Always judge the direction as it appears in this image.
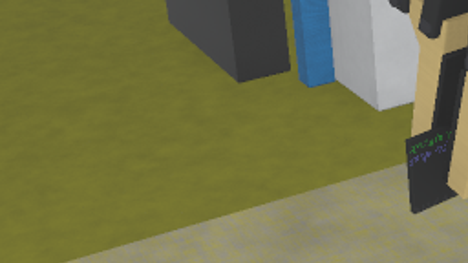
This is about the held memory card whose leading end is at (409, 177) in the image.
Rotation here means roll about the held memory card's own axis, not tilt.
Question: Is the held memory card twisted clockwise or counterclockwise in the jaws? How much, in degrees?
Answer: 16 degrees counterclockwise
